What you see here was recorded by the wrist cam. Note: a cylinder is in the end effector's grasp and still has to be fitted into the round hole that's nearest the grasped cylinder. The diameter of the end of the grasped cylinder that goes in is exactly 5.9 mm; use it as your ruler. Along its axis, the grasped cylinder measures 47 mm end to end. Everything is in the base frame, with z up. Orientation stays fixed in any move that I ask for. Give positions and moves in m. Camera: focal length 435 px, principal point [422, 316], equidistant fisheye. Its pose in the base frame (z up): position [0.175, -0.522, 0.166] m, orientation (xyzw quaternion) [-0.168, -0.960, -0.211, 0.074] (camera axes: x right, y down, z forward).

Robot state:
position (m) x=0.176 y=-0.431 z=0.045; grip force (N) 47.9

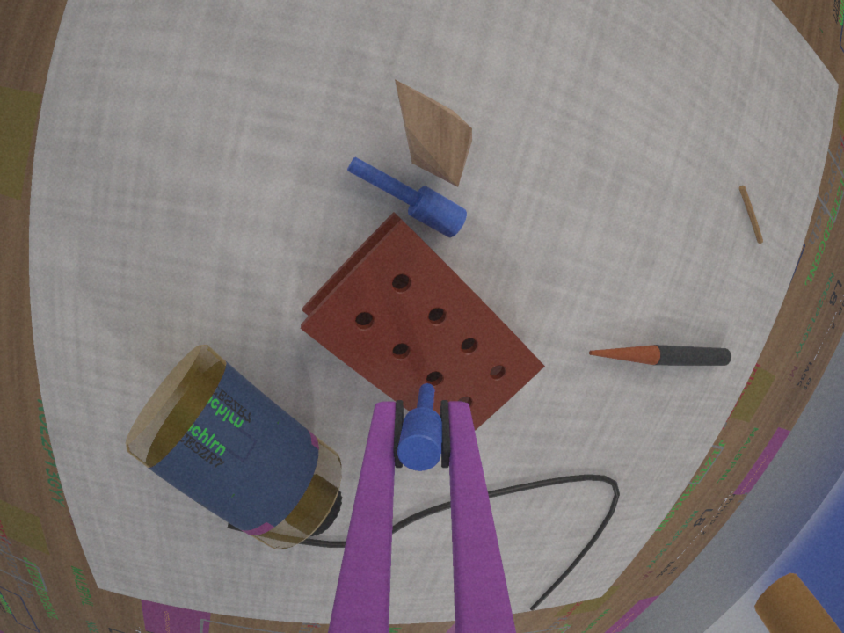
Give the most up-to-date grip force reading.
47.9 N
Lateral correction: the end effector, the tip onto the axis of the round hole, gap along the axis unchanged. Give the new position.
x=0.172 y=-0.431 z=0.045
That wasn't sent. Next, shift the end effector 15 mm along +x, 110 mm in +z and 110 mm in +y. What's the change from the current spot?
x=0.015 y=0.110 z=0.110
